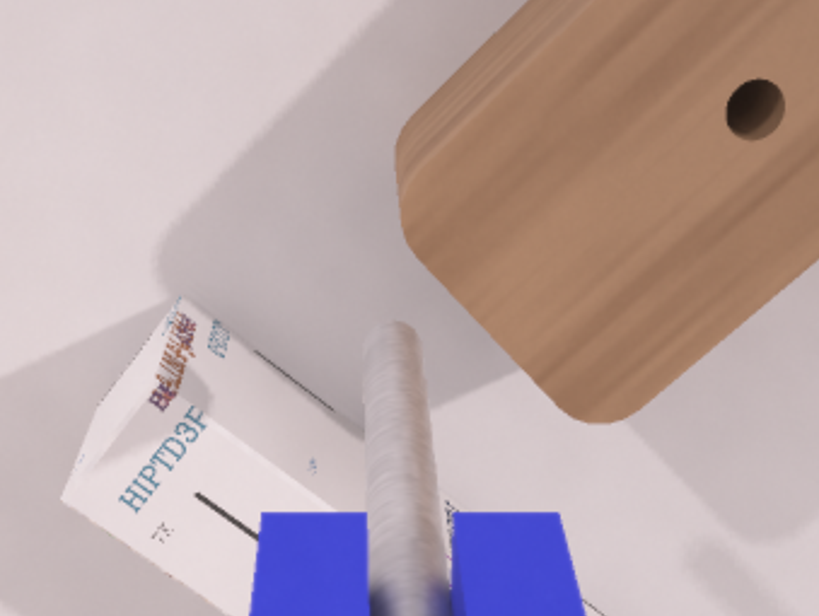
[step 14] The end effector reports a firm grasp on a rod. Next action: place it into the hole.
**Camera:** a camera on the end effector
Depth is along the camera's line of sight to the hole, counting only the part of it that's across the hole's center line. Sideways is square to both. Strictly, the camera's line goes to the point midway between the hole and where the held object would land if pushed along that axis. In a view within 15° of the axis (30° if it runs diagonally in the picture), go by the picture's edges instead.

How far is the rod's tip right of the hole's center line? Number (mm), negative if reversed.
-41.5
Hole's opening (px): [755, 110]
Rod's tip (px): [392, 349]
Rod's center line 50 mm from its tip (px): [407, 580]
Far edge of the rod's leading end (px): [406, 373]
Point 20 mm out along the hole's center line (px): [804, 152]
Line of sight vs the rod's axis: 19 deg
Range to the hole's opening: 17.2 cm
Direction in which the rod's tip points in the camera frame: [0.00, -0.51, 0.86]
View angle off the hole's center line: 17 deg
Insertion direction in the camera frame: [0.00, -0.51, 0.86]
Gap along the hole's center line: 16.8 mm
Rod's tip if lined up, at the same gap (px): [796, 145]
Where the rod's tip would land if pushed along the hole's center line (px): [389, 298]
